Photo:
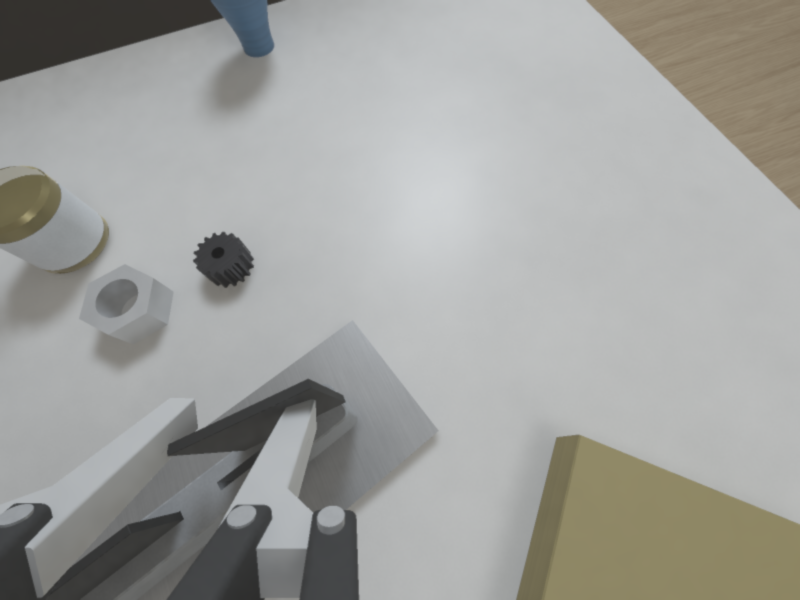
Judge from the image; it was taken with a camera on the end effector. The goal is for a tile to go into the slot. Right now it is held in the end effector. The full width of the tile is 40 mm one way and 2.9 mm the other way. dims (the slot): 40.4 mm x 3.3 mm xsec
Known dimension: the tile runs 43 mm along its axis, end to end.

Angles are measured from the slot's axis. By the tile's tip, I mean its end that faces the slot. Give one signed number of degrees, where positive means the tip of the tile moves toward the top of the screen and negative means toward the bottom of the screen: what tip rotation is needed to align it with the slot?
-2.5
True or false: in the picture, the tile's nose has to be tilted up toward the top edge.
False
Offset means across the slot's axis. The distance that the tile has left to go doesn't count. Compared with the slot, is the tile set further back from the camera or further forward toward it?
Further forward
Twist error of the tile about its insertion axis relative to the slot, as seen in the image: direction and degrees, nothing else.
clockwise 13.3°
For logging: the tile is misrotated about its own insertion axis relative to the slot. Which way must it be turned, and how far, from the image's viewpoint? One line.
counterclockwise 13.3 degrees
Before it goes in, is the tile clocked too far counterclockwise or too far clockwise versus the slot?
clockwise
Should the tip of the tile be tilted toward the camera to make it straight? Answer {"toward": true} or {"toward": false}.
{"toward": false}
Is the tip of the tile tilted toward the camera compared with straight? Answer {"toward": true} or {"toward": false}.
{"toward": true}
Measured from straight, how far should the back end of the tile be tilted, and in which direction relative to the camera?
2.2°, toward the camera
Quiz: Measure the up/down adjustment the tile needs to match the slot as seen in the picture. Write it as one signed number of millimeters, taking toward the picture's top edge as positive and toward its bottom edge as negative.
-10 mm
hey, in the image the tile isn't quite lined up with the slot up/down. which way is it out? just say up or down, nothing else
up
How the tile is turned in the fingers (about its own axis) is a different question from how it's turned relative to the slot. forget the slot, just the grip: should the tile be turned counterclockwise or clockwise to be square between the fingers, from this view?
clockwise
